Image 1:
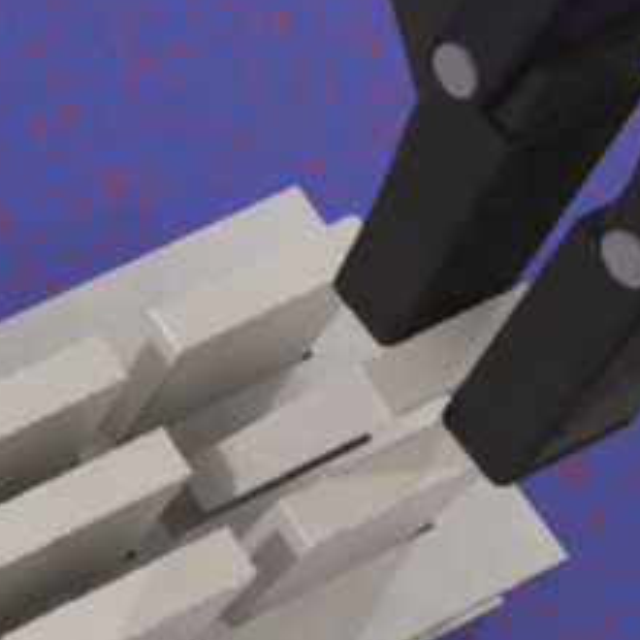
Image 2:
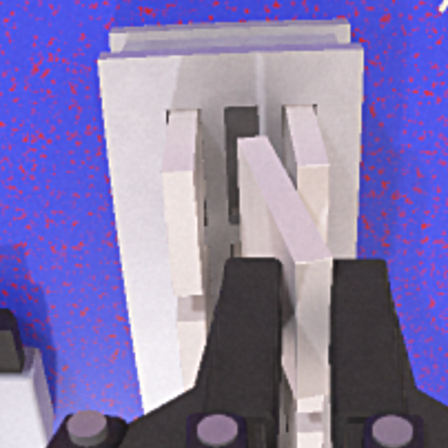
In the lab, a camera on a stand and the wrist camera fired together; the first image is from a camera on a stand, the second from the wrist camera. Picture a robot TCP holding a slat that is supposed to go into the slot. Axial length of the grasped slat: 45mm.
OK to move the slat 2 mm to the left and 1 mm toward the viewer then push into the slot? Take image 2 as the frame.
Not yet. Swing the slat's tail end 9° to the left, pivoting on its tip. Then make that move, and guide it straight in.
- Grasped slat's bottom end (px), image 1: (290, 441)
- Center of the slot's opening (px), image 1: (256, 462)
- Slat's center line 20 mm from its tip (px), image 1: (371, 398)
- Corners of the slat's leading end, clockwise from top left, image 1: (177, 467), (374, 371), (401, 416), (203, 513)
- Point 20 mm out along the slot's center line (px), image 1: (312, 398)
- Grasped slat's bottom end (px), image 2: (253, 197)
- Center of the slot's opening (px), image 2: (243, 167)
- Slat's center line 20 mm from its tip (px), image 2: (276, 250)
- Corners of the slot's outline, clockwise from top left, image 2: (223, 107), (258, 105), (261, 223), (229, 225)
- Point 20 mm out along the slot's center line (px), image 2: (246, 215)
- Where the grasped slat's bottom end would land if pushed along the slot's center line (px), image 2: (250, 170)
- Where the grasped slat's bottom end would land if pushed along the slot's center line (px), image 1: (258, 477)
